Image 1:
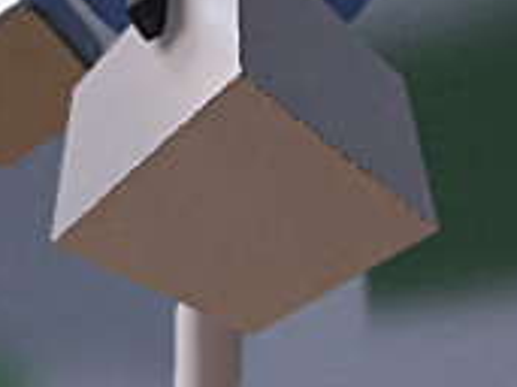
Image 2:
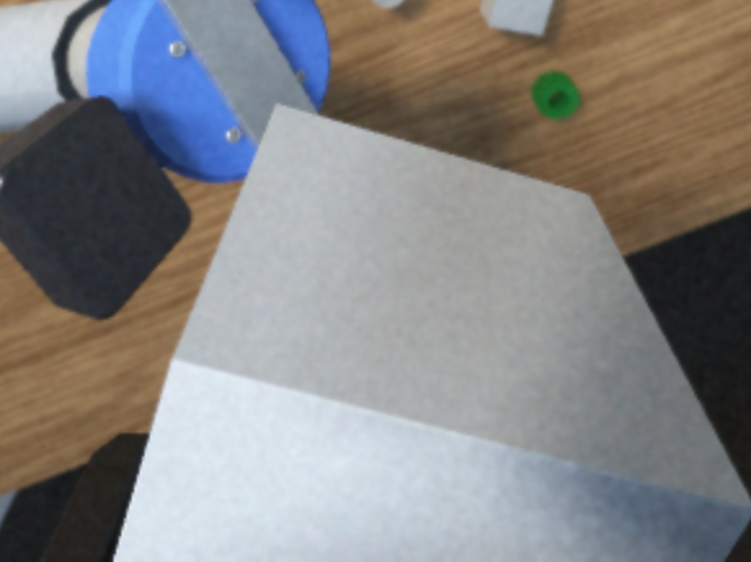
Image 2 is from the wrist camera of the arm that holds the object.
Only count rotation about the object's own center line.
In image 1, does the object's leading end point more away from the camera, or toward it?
Toward

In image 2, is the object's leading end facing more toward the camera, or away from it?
Away

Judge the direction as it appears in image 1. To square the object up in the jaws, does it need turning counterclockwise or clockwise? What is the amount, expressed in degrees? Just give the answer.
18 degrees clockwise
